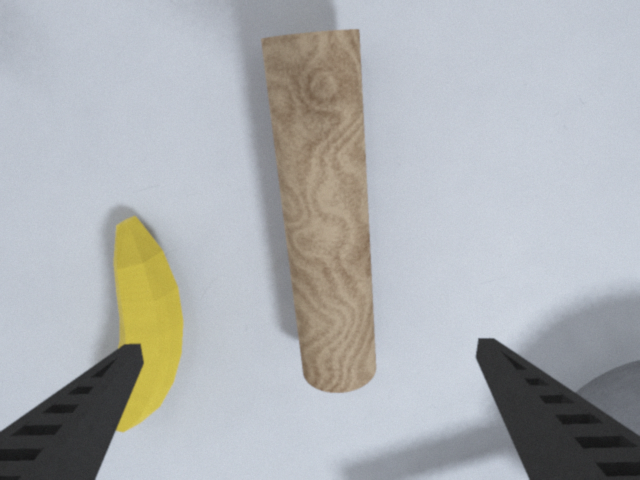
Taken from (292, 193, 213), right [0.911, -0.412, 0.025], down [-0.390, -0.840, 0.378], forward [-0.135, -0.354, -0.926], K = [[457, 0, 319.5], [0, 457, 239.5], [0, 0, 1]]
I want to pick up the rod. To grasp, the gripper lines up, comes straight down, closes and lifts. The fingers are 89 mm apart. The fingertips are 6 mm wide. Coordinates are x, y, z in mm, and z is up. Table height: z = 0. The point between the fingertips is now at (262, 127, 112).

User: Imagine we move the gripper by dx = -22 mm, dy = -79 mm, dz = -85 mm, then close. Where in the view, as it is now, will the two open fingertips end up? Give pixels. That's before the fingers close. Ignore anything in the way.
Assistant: (247, 382) and (423, 379)

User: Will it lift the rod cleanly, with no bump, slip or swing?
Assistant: No.

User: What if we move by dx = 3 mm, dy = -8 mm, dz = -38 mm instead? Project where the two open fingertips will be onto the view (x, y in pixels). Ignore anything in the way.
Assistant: (198, 300) and (454, 296)

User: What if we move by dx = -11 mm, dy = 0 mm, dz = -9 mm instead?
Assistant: (120, 347) and (429, 342)

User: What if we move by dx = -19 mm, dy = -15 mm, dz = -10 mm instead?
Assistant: (128, 393) and (421, 387)
